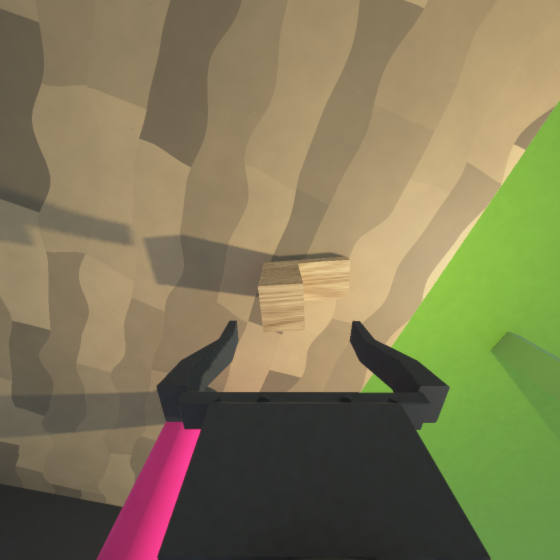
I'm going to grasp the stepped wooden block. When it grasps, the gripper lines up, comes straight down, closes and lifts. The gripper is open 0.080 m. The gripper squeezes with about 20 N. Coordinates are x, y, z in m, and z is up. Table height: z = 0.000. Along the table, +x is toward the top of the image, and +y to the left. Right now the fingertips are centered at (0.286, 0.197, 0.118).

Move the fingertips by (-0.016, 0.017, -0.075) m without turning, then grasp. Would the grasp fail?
No.

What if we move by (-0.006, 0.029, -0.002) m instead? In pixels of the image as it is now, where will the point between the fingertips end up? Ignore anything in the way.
(254, 336)

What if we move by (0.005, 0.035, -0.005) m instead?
(245, 321)
